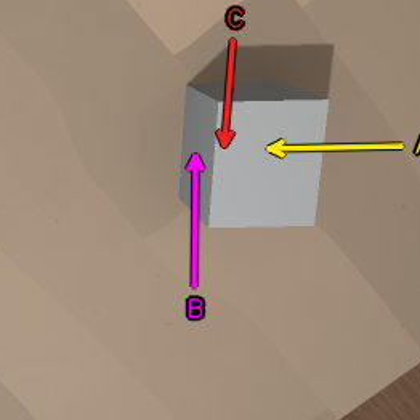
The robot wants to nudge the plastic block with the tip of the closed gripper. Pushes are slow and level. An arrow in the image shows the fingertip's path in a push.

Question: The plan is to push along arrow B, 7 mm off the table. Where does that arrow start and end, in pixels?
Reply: From (194, 285) to (195, 155)

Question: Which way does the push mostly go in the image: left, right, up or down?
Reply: up

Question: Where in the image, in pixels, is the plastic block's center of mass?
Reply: (247, 152)

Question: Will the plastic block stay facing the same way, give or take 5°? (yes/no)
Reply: no
